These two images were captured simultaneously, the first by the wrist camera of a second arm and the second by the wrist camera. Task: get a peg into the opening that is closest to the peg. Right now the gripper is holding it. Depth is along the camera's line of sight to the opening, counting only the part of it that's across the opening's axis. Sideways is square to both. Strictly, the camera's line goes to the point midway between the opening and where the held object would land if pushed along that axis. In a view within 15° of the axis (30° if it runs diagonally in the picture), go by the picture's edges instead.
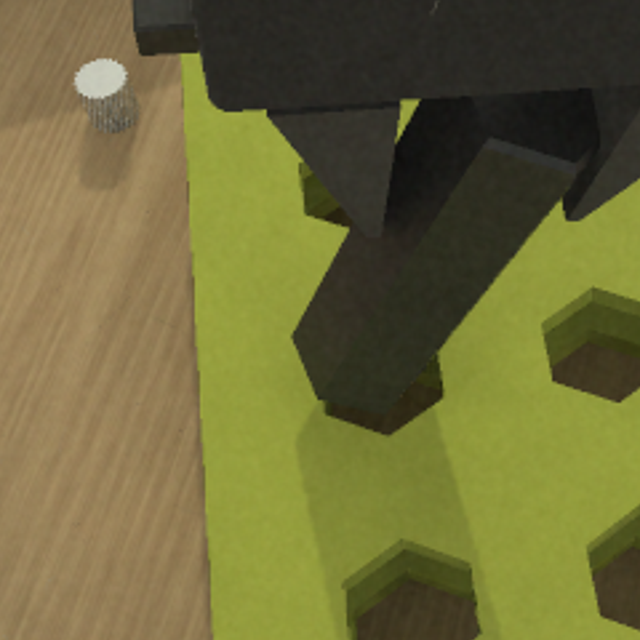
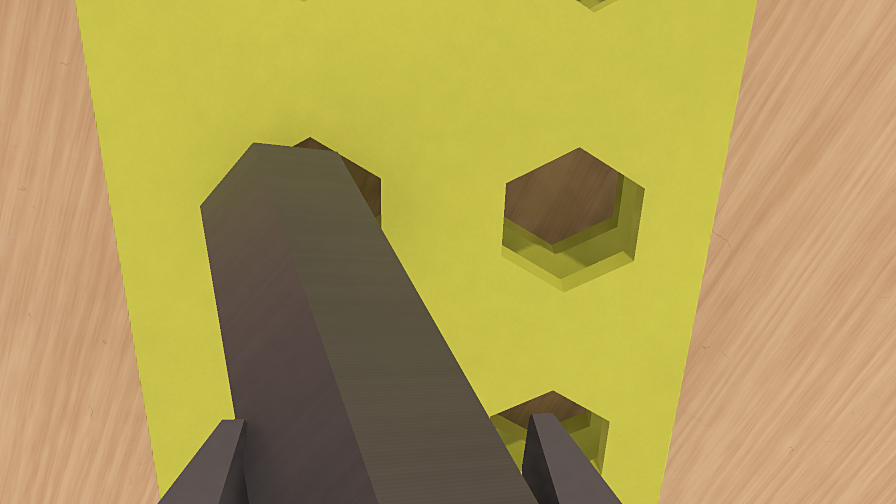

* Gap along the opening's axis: 5.8 mm
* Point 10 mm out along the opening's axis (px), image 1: [376, 353]
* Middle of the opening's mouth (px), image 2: [313, 213]
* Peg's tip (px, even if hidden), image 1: [357, 355]
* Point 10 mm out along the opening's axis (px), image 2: [303, 231]
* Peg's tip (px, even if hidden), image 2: [284, 209]
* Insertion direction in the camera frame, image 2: [0.03, -0.41, 0.91]

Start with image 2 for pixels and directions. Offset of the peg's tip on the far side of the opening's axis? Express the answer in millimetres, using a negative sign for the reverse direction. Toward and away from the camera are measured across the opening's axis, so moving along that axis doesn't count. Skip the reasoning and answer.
-0.1
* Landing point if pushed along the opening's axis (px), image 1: [359, 368]

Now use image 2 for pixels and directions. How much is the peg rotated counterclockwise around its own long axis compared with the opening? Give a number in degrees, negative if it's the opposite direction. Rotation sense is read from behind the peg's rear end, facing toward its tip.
18
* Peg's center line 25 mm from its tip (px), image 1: [390, 305]
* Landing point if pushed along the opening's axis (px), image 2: [290, 199]
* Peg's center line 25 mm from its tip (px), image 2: [308, 277]
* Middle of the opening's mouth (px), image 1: [380, 375]

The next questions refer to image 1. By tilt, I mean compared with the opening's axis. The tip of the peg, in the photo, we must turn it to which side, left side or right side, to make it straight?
right

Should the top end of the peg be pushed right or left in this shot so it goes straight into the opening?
Left.
